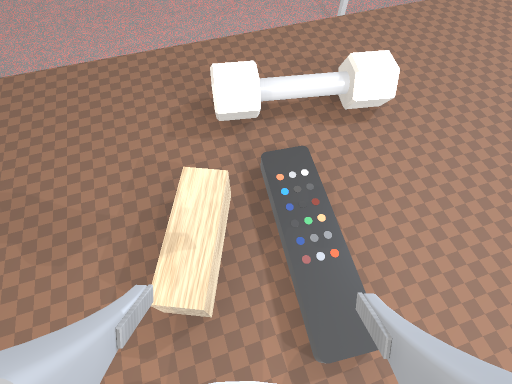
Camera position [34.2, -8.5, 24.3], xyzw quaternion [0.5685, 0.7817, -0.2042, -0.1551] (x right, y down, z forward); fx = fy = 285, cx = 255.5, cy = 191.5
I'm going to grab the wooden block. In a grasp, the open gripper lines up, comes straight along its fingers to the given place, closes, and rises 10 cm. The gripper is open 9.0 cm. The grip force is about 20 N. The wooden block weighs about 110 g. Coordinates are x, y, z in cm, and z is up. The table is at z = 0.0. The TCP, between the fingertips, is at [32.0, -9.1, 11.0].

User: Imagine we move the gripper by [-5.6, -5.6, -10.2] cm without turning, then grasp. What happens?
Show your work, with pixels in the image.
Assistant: Open fingertips: [161, 230] and [263, 234]
Their height above the table: 0.9 cm
Way in: clear.
The fingers overlap it by 4.7 cm from their tips.
Width at the pads: 3.8 cm
Once gripped, the pads press on it head-on.
Weight: about 110 g
Center of mass: [196, 238]
The pads can hold that.
Answer: It's held firmly, and lifts cleanly.

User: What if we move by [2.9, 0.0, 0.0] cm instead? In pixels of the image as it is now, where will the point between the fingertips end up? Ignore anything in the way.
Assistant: [231, 370]

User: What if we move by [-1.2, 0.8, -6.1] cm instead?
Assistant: [272, 299]

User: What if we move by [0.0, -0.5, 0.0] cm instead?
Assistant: [243, 292]

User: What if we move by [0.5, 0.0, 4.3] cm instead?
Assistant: [250, 287]

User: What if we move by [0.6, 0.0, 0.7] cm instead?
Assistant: [250, 308]

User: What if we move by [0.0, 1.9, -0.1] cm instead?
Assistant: [296, 311]

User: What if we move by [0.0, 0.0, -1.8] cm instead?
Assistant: [254, 302]

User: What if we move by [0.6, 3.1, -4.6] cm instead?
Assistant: [302, 340]
